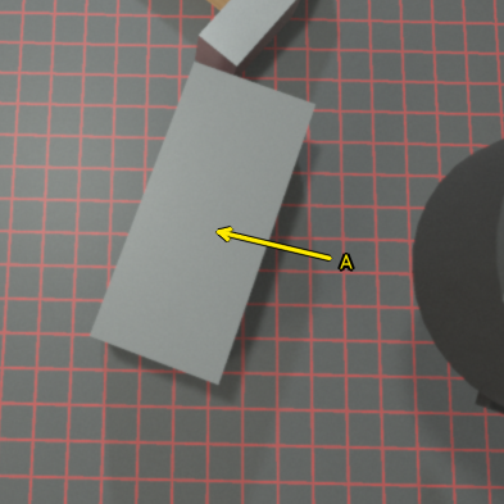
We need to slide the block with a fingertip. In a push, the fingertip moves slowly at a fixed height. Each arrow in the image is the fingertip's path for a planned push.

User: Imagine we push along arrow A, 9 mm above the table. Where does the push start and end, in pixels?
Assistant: From [329, 258] to [219, 231]

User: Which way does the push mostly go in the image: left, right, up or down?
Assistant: left

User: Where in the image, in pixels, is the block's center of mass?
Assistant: [202, 223]

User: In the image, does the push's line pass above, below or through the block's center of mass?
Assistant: Through it

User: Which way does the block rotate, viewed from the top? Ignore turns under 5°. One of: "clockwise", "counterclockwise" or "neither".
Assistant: neither
